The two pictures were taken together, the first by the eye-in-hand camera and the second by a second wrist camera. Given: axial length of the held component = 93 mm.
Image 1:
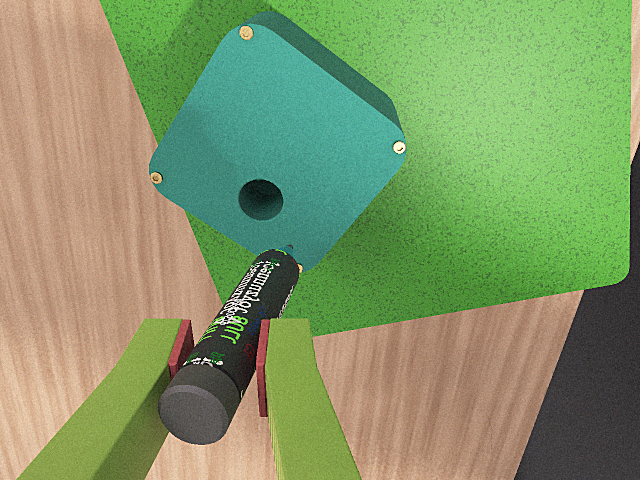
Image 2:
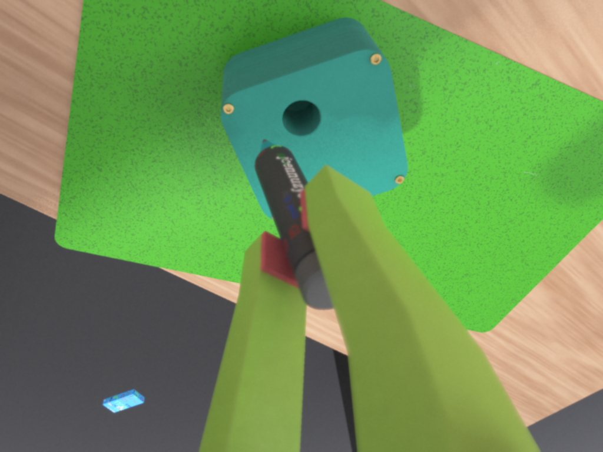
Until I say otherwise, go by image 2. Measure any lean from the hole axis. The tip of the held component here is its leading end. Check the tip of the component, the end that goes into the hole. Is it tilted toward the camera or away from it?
Away from it
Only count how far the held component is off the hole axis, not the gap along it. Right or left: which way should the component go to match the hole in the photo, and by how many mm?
Right, 17.4 mm
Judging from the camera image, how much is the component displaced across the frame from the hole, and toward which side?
17.4 mm toward the left
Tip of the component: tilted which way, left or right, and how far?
9° to the left
